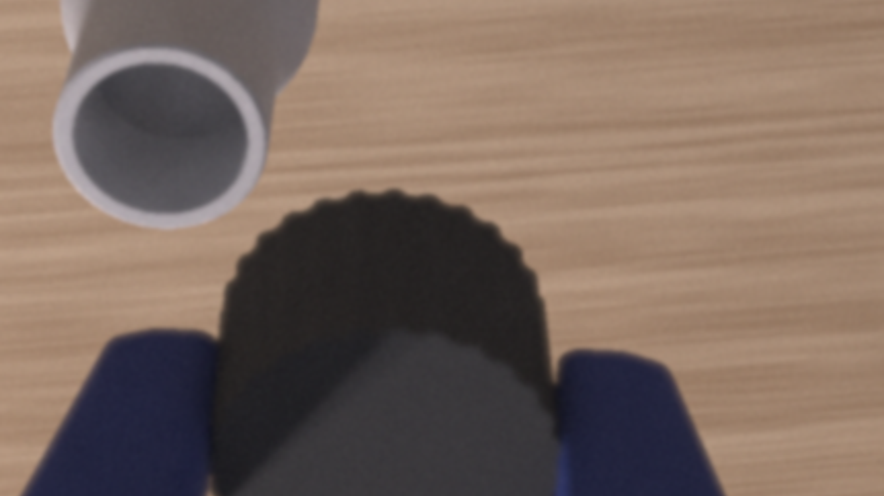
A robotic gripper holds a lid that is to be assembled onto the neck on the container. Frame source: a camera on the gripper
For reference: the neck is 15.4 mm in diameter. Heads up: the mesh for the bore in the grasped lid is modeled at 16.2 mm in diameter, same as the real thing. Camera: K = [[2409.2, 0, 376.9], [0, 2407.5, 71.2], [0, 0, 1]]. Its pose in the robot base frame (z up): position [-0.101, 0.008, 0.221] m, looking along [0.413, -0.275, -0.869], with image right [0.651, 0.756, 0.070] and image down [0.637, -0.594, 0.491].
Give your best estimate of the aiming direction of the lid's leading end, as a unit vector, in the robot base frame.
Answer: [0.02, 0.06, -1.00]
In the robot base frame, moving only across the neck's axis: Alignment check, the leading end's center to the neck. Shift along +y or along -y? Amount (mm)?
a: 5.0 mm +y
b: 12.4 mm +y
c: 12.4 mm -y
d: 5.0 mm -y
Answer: c
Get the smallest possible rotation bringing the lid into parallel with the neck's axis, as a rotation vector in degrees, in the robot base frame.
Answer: [1, -3, 0]
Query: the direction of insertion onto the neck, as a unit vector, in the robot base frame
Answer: [0.07, 0.07, -0.99]
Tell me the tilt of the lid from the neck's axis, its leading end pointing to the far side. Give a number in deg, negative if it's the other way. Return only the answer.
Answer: -1
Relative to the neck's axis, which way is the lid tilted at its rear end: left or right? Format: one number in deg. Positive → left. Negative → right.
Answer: -3
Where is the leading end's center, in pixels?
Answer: (382, 324)
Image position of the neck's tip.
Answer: (160, 139)
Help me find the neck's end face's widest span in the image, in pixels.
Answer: 217 px
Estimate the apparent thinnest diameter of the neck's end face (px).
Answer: 183 px
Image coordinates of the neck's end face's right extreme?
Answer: (267, 153)
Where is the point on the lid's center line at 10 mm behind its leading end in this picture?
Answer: (384, 426)
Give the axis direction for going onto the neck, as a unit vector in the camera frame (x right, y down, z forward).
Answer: [0.03, -0.49, 0.87]
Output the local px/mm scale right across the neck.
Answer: 14.1
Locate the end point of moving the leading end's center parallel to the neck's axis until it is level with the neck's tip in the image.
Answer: (392, 144)
